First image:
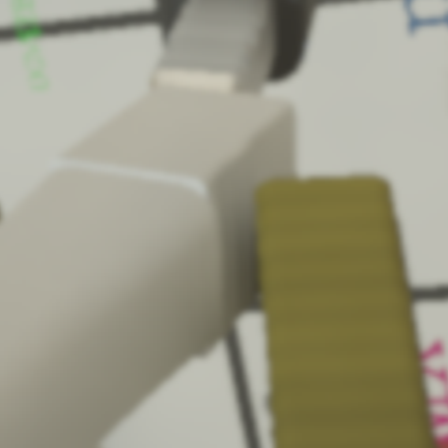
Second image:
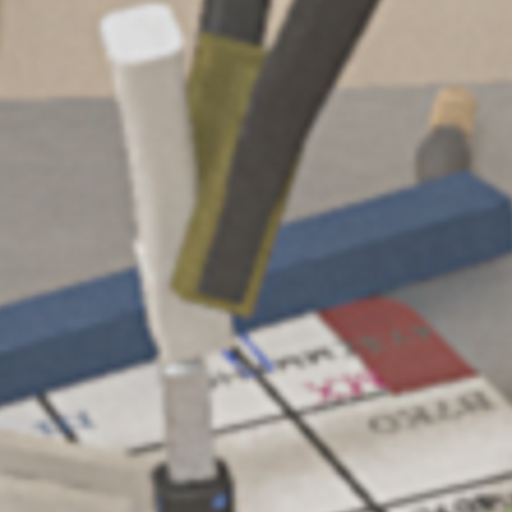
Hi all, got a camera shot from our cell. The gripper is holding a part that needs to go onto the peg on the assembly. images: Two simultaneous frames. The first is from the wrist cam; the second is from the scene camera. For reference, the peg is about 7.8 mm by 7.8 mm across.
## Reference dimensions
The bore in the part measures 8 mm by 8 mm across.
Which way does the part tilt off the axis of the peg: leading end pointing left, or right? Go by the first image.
right
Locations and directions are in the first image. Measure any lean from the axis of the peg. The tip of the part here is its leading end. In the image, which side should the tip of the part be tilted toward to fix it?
Left
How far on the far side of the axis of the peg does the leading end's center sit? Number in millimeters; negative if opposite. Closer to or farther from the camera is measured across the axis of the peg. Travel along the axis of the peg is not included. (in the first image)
1.2
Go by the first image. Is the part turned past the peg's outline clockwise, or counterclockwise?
counterclockwise
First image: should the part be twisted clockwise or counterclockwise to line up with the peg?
clockwise
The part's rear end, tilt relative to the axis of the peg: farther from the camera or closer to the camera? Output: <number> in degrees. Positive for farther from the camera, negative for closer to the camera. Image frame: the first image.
-1.2
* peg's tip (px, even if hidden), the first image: (193, 123)
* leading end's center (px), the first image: (226, 165)
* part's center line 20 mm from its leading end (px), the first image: (116, 266)
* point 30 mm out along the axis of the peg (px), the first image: (111, 338)
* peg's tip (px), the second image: (182, 356)
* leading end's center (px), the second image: (192, 336)
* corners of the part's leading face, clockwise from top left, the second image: (149, 323), (218, 305), (236, 349), (166, 367)
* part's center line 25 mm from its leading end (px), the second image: (173, 222)
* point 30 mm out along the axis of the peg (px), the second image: (169, 194)
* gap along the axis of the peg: 2.0 mm
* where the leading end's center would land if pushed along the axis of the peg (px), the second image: (193, 346)
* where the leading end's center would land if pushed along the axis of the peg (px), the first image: (230, 154)
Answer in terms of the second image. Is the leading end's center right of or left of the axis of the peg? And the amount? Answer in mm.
1.9 mm right
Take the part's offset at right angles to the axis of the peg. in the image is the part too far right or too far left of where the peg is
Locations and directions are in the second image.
too far right
